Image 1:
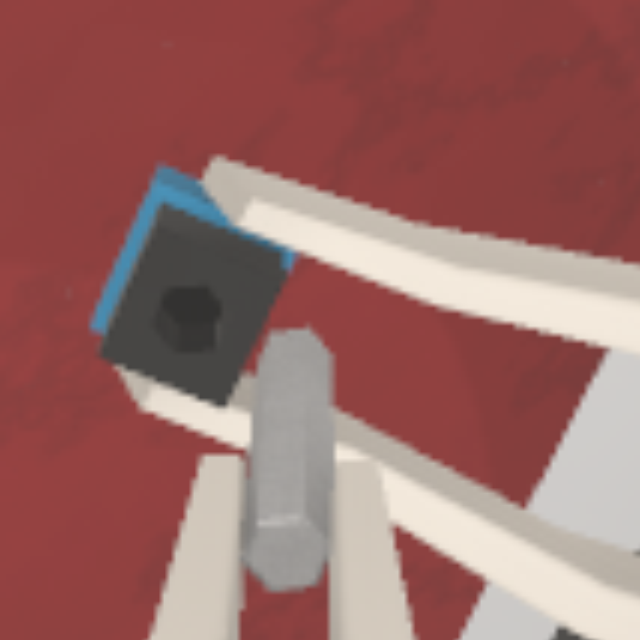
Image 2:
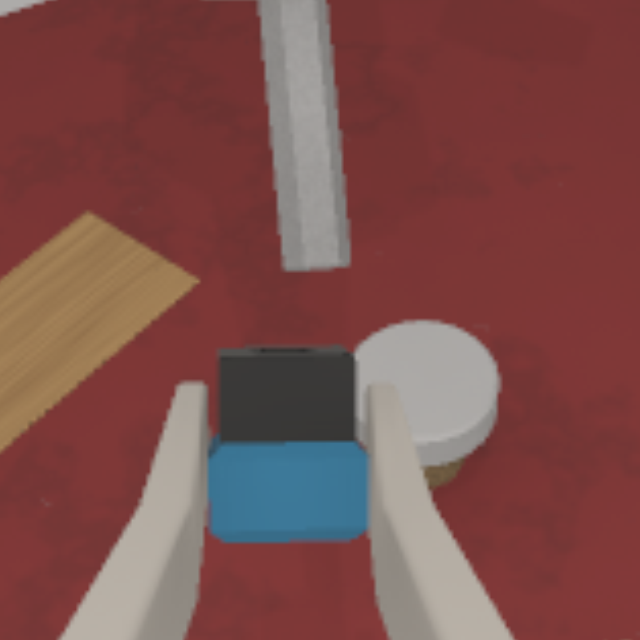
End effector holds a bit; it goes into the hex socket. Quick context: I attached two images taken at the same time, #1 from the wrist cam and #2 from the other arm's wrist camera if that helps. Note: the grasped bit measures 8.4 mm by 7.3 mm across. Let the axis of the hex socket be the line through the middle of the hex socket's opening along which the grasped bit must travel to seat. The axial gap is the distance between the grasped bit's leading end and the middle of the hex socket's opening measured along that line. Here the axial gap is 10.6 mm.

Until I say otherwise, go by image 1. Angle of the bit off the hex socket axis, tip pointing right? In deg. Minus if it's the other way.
1
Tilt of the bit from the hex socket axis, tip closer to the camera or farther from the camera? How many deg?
4° closer
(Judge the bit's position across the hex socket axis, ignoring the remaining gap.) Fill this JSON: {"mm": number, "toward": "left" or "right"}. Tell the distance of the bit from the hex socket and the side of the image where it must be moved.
{"mm": 11.7, "toward": "left"}
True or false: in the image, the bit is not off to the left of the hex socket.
True
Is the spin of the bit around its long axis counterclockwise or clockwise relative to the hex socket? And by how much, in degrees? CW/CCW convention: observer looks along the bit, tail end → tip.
4° counterclockwise
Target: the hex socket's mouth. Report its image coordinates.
(190, 319)
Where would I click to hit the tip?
(294, 359)
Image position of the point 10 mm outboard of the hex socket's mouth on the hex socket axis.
(186, 348)
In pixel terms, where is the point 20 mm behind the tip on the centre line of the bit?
(291, 438)
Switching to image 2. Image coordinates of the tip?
(317, 269)
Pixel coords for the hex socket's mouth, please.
(283, 350)
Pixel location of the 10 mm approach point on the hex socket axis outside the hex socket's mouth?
(281, 274)
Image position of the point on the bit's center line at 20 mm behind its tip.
(302, 107)
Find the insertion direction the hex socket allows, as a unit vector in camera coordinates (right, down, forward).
[0.02, 0.99, 0.15]
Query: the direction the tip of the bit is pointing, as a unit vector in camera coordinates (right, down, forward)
[0.09, 0.98, 0.16]
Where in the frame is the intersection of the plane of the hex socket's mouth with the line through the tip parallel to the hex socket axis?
(319, 356)
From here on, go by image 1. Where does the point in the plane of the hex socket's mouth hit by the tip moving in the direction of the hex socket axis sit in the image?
(293, 328)
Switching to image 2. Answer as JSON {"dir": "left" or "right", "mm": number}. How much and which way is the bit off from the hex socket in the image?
{"dir": "right", "mm": 4.6}
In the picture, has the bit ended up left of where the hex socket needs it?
No
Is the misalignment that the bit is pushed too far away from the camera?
No
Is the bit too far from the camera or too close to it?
Too close to the camera, by 10.8 mm.
